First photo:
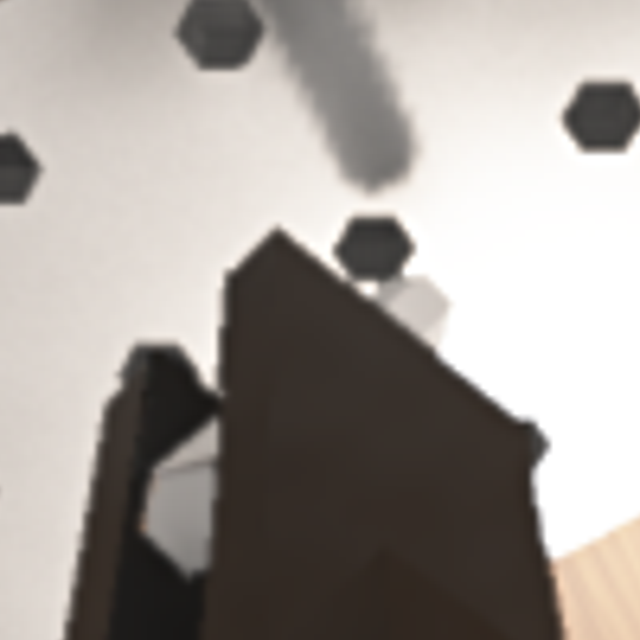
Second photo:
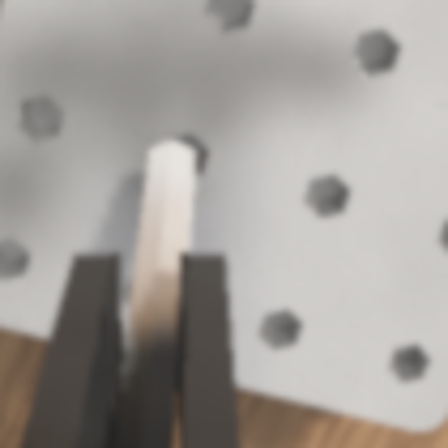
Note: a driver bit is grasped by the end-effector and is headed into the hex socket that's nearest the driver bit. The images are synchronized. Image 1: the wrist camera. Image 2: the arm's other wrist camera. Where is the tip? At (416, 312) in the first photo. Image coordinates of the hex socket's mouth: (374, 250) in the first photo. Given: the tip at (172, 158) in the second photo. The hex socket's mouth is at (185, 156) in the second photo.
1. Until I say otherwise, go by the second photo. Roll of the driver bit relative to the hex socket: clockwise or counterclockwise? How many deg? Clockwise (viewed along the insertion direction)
Counterclockwise, 16°
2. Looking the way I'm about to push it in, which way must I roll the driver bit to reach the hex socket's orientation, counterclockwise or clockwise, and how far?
Clockwise, 16°.
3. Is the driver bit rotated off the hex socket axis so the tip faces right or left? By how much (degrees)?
Right, 1°
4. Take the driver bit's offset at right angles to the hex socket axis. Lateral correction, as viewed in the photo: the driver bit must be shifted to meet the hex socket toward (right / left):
Right
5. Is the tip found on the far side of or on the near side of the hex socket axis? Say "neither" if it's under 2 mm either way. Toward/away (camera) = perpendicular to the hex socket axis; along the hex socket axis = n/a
Near side
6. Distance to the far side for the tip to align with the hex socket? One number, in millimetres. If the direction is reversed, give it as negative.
2.8
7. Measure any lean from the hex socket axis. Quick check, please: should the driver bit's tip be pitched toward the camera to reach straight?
No
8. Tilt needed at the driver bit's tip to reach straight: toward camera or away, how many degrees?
Away, 22°
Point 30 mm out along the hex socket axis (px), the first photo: (384, 412)
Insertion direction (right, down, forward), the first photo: [0.00, -0.47, 0.88]
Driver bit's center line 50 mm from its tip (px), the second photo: (147, 413)
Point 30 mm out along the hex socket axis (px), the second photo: (183, 215)
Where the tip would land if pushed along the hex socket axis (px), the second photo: (174, 139)
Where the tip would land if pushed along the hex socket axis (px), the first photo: (410, 255)
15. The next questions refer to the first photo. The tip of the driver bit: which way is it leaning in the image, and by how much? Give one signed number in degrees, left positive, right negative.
-13°
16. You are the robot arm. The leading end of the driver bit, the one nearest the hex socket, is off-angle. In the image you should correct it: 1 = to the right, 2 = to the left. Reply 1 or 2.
2
